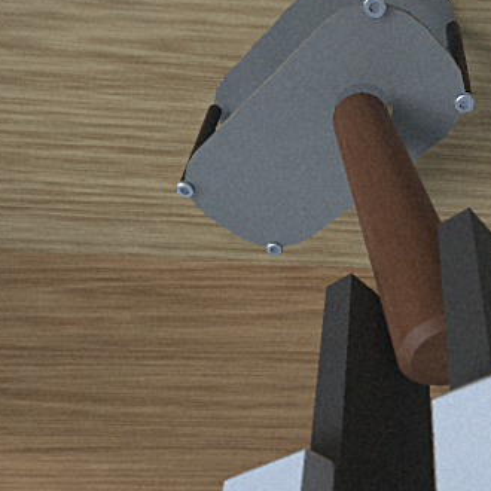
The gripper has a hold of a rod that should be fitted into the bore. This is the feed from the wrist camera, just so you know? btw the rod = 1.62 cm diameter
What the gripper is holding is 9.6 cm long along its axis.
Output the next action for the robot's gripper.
Swing the rod's tail end 10° to the left and 10° further from the camera, pivoting on its tip. Move the rod 0.0009 m to the right and 0.0009 m nearer to the camera. Then guide it straight in.
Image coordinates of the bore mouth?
[363, 109]
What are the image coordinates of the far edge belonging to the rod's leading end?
[359, 139]
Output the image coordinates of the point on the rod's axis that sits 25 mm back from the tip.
[374, 157]
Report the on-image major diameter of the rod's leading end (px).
45
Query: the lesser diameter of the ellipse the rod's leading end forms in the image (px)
42
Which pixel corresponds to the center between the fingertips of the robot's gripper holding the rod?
[431, 279]
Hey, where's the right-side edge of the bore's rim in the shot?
[392, 112]
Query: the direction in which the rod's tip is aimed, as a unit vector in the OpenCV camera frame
[-0.19, -0.62, 0.76]
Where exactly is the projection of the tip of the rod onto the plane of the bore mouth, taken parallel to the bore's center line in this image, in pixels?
[360, 112]
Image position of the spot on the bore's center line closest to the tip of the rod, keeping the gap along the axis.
[363, 115]
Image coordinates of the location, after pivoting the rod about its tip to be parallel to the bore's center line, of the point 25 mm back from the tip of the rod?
[356, 172]
